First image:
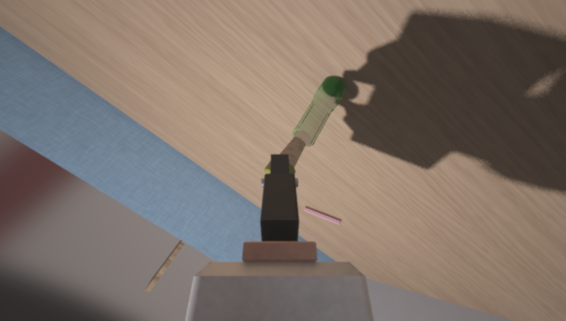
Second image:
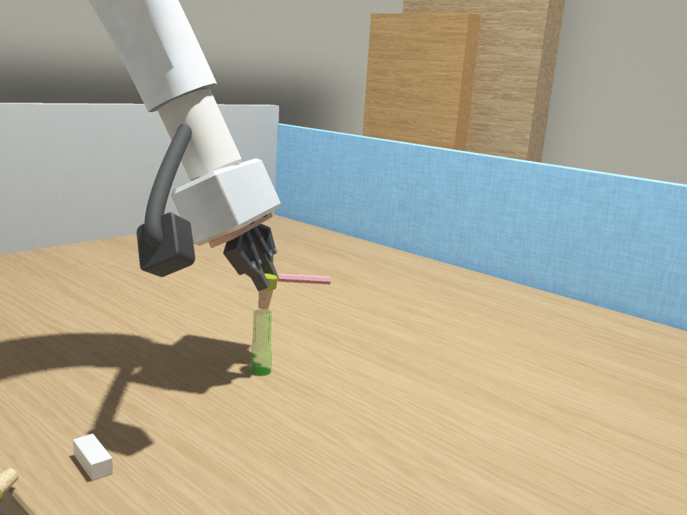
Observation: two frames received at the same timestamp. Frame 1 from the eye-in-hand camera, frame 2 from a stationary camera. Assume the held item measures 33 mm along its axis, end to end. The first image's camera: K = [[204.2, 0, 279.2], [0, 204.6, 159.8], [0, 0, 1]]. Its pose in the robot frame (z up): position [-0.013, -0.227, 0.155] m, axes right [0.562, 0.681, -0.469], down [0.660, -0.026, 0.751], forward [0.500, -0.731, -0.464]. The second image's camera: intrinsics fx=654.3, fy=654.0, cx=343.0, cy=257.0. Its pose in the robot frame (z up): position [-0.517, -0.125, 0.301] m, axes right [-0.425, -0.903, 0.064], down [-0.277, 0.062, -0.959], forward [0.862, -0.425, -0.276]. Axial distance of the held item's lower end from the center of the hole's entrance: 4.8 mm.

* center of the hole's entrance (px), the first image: (303, 138)
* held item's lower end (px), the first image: (299, 141)
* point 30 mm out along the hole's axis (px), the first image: (284, 169)
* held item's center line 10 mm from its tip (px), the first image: (292, 152)
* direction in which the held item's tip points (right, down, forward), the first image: [0.53, -0.78, 0.33]
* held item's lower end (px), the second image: (263, 307)
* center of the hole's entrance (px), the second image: (262, 312)
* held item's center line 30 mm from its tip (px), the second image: (267, 278)
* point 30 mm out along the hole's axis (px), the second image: (263, 283)
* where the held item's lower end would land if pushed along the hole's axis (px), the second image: (263, 312)
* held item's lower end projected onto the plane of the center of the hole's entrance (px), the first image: (302, 137)
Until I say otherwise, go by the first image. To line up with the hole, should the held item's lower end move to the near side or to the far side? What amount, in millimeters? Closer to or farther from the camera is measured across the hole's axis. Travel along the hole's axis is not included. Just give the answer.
far side, 0.6 mm
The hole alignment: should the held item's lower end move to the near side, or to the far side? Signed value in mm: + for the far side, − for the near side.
0.6
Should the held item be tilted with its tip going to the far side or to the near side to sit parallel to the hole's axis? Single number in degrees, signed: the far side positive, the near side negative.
8
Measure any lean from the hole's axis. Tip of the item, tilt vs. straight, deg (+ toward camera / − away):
8°
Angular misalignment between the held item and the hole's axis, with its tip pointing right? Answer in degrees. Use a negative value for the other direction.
2
